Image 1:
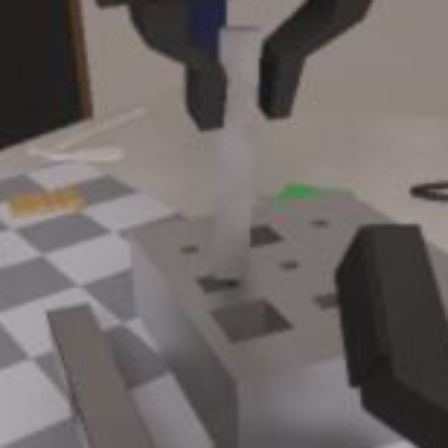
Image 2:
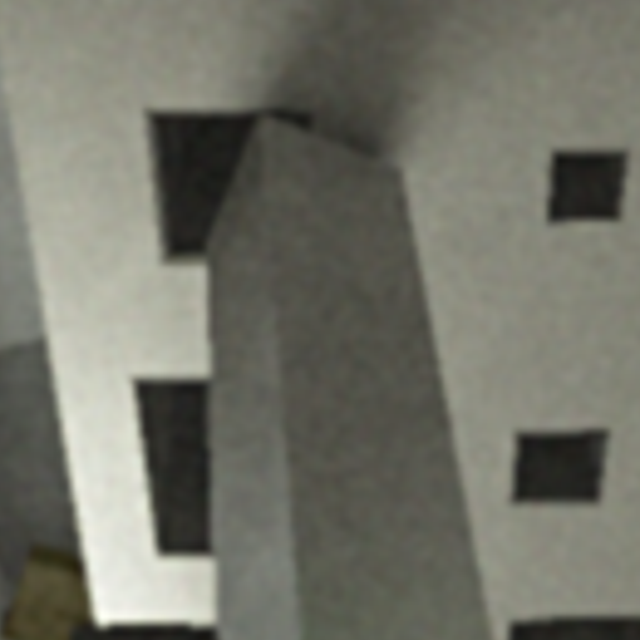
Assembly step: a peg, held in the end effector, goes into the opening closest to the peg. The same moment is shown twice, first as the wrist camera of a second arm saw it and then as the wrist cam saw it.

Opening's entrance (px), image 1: [216, 281]
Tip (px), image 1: [230, 272]
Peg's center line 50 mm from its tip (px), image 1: [236, 146]
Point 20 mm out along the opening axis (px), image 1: [215, 235]
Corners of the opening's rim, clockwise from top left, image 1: [194, 277], [226, 270], [240, 285], [207, 292]
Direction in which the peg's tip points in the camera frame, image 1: [0.01, 0.89, 0.45]
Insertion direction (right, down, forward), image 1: [0.07, 0.87, 0.49]
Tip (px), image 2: [302, 208]
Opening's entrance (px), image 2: [237, 190]
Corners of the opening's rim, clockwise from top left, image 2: [152, 116], [312, 115], [317, 258], [167, 260]
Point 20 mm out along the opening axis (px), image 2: [227, 316]
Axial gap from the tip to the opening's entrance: 2.9 mm
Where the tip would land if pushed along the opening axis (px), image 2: [303, 192]
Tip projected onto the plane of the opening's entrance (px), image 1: [230, 278]
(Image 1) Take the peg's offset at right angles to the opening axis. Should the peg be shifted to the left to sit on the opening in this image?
Yes
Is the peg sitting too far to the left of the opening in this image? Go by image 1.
No
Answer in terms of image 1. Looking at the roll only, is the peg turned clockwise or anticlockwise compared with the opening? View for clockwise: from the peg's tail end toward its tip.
Clockwise
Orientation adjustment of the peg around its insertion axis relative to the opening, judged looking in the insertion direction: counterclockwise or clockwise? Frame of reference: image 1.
counterclockwise
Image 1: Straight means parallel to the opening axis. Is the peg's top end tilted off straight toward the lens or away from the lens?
Away from the lens, 3 degrees.
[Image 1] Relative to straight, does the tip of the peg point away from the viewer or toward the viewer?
toward
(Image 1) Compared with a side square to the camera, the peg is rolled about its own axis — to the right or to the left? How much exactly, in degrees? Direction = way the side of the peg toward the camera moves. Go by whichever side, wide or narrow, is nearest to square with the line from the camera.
Unclear from this view: somewhere between 20° left and 20° right. I'd look again from closer, or from another side.
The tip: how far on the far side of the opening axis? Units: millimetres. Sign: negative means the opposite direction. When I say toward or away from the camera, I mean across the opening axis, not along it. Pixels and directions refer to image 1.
2.0
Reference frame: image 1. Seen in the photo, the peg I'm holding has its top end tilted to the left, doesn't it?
No
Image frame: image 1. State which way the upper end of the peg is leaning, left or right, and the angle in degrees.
Right, 3 degrees
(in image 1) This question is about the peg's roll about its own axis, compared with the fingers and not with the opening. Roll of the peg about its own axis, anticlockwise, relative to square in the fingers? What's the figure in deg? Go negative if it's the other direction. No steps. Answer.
-25
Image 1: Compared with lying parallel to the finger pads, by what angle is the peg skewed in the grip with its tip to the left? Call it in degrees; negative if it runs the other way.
4
